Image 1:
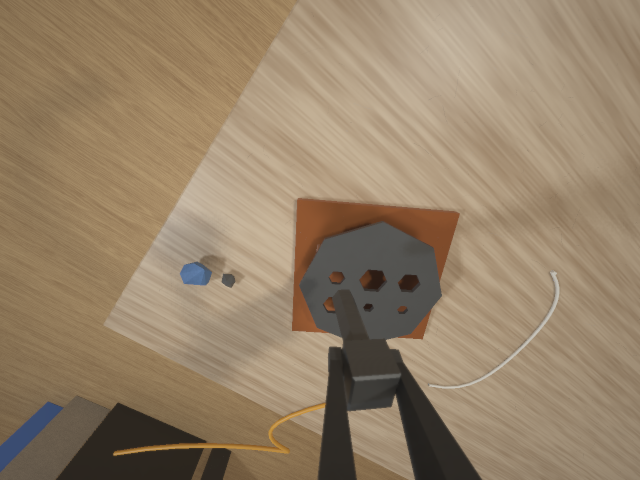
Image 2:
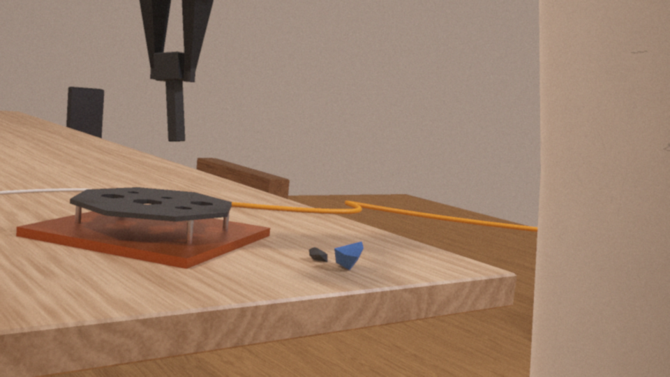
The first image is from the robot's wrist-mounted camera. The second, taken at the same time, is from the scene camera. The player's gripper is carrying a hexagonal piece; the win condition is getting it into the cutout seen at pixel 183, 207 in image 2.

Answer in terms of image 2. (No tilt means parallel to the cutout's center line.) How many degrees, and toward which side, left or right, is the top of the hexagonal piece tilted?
7 degrees, left
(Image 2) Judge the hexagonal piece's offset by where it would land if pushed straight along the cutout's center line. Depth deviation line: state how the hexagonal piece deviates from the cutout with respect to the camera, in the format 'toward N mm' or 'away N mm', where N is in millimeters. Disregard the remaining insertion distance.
toward 16.4 mm
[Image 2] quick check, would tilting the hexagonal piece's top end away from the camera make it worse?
yes
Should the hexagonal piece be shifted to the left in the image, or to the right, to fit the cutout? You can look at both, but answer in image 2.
It should be shifted to the right.
